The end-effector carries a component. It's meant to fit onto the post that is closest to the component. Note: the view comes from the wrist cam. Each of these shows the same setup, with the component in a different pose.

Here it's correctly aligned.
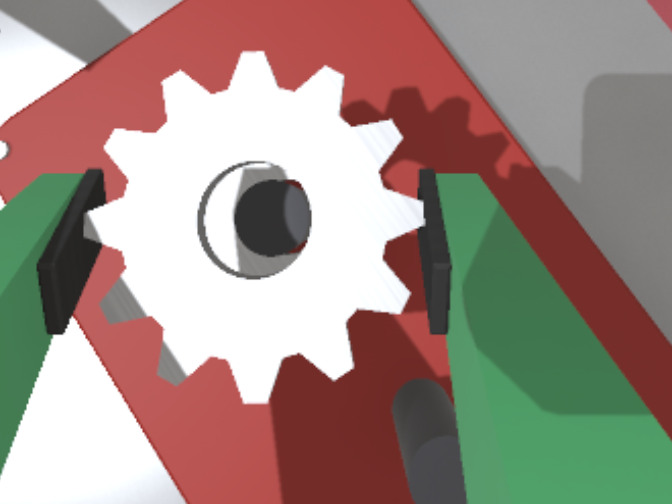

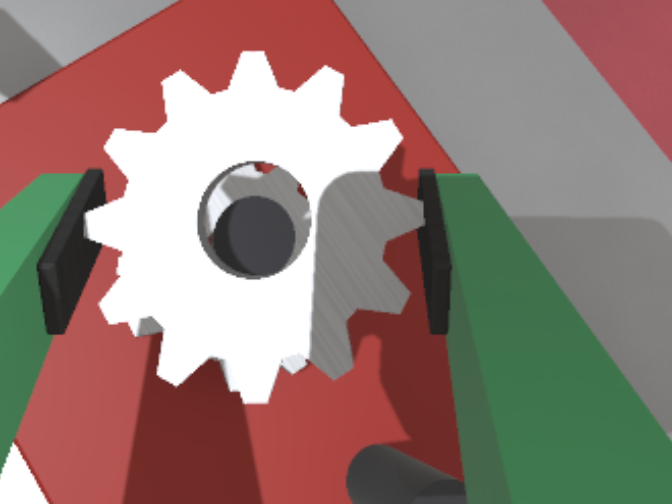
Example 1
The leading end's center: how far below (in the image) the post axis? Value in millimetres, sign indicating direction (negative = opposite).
-2

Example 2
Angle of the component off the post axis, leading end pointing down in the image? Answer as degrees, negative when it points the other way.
-8

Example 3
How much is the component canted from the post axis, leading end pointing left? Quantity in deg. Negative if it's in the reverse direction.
-10

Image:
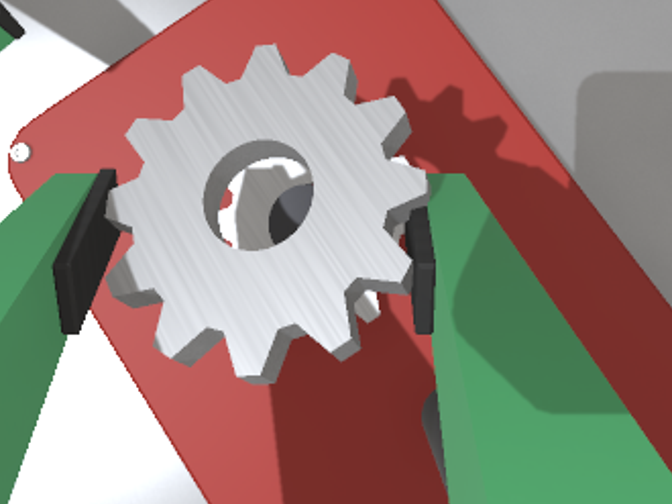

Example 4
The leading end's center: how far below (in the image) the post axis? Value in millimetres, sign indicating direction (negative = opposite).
-2

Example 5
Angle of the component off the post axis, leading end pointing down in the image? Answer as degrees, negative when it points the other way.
18

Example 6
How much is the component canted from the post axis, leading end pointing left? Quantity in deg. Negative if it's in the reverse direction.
-11

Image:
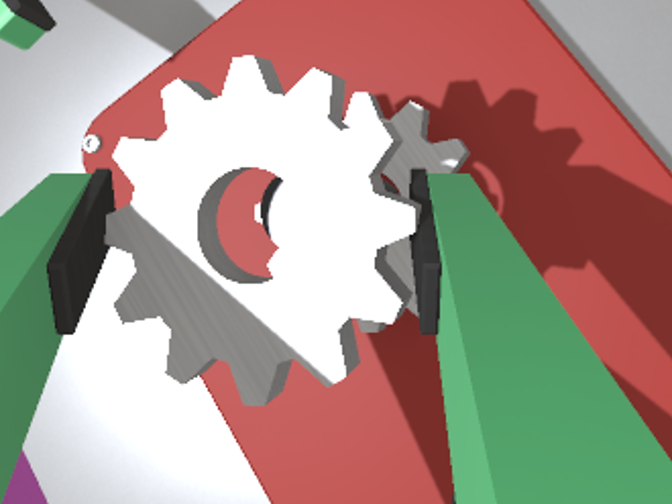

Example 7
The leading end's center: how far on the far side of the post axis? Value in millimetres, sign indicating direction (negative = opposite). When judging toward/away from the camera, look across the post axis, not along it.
2

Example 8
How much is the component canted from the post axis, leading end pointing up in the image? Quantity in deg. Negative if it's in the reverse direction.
4
